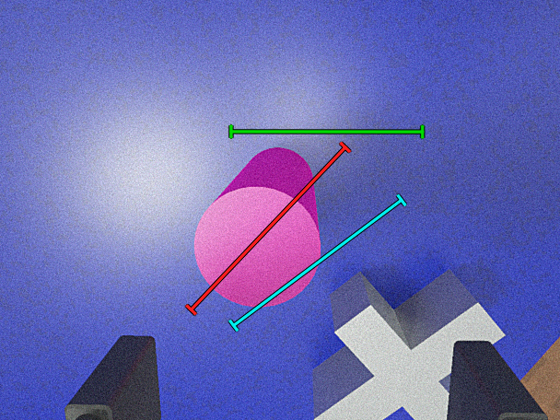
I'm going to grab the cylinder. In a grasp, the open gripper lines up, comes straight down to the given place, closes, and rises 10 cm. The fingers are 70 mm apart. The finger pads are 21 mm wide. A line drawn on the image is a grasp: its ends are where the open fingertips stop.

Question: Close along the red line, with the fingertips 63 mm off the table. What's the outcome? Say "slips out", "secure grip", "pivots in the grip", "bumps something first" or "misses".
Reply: secure grip
